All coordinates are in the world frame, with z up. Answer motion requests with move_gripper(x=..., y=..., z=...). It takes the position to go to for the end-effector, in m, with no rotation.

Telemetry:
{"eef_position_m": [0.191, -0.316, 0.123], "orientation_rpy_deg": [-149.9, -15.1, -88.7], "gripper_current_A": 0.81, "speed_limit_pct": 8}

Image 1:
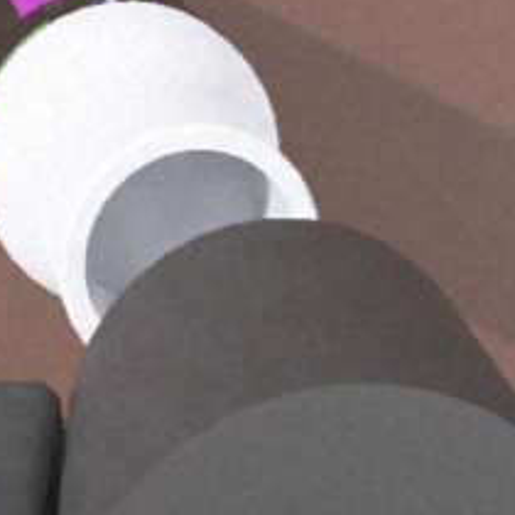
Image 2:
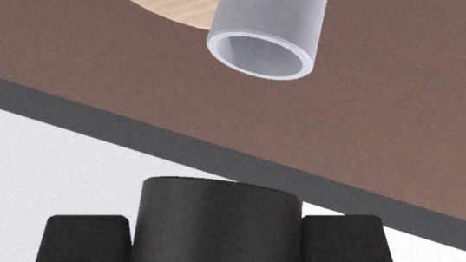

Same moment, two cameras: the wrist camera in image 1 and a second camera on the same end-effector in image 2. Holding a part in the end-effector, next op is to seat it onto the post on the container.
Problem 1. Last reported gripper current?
0.81 A
